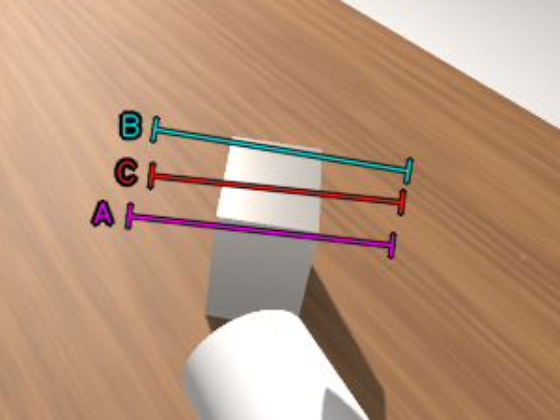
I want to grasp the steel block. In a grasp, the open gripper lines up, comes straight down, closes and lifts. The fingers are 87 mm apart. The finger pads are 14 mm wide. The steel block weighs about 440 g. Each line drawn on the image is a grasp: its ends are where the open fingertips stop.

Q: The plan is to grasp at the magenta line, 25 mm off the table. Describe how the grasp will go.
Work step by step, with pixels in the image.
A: Open fingertips: [129, 216] and [392, 245]
Way in: clear.
The fingers overlap it by 19 mm from their tips.
Width at the pads: 30 mm
Once gripped, the pads press on it head-on.
Weight: about 440 g
Center of mass: [263, 231], 3 mm horizontally from the middle of where it's gripped
The pads can hold that.
Answer: It's held firmly, and lifts cleanly.
